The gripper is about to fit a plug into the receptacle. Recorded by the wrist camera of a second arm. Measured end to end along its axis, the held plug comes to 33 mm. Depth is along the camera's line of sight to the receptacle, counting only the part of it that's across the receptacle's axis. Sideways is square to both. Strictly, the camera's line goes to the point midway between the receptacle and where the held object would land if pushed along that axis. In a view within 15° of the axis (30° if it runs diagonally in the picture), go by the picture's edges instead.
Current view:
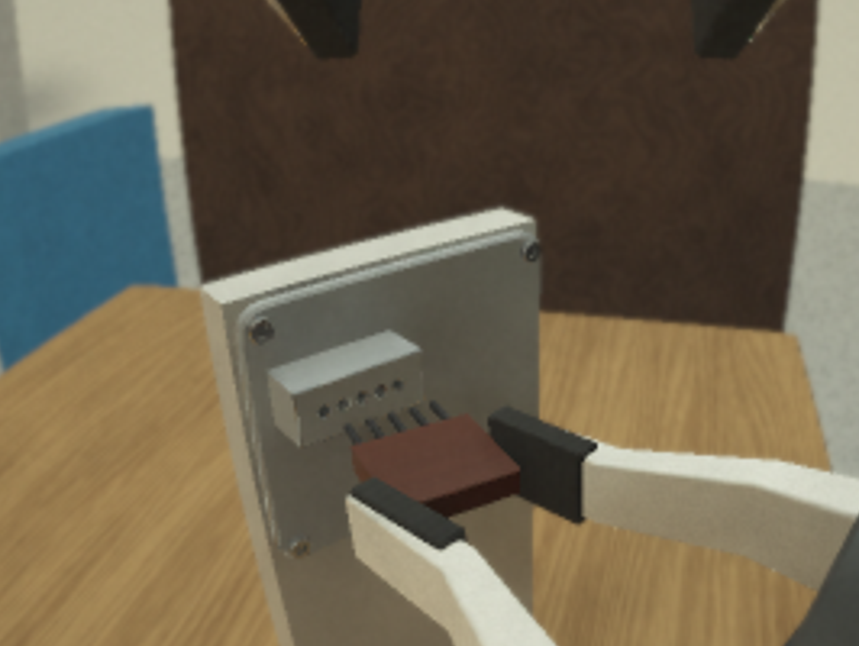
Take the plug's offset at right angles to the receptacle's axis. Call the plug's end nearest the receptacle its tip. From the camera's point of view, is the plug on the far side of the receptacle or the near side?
The near side
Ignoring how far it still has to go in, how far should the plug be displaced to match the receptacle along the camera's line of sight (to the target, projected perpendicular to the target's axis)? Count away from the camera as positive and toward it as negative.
+4 mm
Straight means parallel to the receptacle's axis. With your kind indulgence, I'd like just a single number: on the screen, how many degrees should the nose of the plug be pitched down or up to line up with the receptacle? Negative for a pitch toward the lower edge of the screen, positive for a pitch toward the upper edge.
-10°
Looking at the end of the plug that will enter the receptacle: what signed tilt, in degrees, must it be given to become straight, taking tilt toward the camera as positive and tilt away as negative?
4°
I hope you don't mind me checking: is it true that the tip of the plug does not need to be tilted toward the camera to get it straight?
No
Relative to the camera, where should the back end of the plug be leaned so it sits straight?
Away from the camera
